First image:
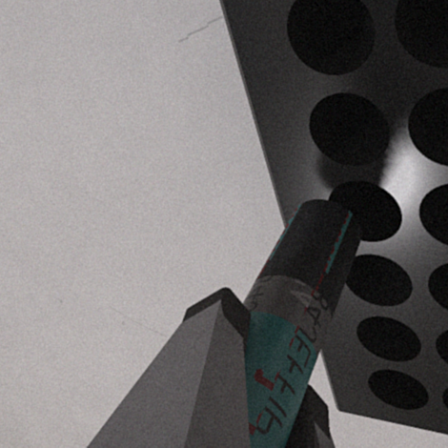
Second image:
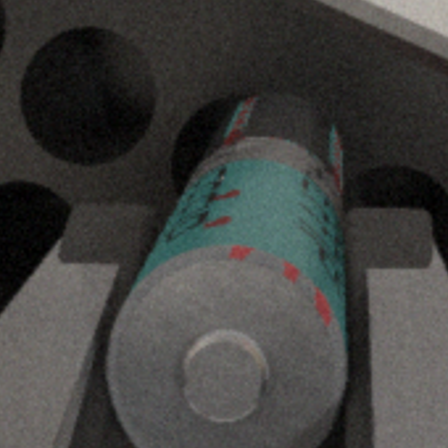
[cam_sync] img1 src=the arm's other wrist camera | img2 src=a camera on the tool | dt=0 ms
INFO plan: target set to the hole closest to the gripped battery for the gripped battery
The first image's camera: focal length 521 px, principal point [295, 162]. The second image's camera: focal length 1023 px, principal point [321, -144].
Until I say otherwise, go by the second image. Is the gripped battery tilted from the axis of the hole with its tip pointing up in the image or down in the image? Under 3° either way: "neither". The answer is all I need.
neither
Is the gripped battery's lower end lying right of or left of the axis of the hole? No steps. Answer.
Right
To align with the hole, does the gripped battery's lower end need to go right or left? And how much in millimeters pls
Left, 5 mm
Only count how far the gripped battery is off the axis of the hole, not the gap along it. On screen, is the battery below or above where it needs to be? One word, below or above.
above
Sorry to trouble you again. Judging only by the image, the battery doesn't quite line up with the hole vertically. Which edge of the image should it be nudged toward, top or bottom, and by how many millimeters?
Bottom, 3 mm
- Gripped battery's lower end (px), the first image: [326, 227]
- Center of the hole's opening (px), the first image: [363, 212]
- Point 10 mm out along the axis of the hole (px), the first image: [350, 243]
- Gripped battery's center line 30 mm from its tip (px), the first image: [269, 350]
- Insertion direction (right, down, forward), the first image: [0.36, -0.53, 0.77]
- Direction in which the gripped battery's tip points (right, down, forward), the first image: [0.34, -0.52, 0.78]
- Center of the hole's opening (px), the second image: [239, 165]
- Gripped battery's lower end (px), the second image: [276, 159]
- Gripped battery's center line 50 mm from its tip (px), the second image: [225, 370]
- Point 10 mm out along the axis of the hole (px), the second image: [231, 186]
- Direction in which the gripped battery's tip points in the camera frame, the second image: [0.02, 0.05, 1.00]
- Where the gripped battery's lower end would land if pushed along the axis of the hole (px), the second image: [281, 140]
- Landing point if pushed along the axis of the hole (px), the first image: [340, 199]
